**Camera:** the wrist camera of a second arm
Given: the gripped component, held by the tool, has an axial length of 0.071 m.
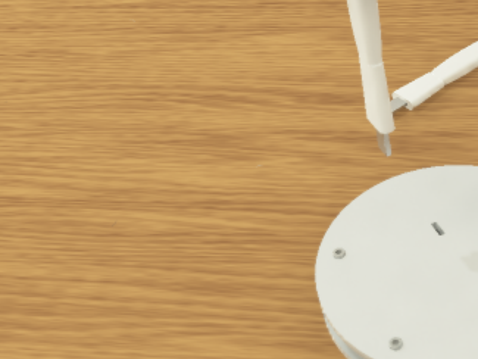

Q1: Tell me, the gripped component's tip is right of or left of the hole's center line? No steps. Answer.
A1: Left
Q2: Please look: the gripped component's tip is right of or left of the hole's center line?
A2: Left
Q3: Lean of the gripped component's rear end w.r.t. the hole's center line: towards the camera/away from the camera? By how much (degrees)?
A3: Away, 7 deg
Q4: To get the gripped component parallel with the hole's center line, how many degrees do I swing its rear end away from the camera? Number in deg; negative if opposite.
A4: -7
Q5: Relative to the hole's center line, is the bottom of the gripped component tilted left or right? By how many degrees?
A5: Right, 2 deg
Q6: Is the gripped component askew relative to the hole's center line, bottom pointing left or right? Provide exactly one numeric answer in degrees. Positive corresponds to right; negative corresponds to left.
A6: 2
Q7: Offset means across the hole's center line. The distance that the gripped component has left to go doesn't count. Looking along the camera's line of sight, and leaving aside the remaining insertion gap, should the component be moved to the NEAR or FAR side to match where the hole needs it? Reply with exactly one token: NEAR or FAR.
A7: FAR
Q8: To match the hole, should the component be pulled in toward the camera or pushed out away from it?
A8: Pushed out
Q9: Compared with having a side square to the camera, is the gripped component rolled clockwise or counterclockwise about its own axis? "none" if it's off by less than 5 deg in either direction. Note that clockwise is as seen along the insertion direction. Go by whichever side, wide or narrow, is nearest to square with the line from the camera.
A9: Counterclockwise
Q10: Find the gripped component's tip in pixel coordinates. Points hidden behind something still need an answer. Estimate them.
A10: [385, 151]
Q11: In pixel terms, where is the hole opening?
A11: [437, 228]
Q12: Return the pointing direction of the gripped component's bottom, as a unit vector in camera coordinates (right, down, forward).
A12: [0.11, 0.74, 0.66]
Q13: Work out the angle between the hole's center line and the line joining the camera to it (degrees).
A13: 43 deg
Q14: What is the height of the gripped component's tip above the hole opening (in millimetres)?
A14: 41.6 mm
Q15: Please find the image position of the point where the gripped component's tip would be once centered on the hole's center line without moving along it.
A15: [431, 136]
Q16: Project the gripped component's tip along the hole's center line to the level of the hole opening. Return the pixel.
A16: [396, 242]
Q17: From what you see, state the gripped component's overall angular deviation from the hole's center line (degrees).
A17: 7 deg
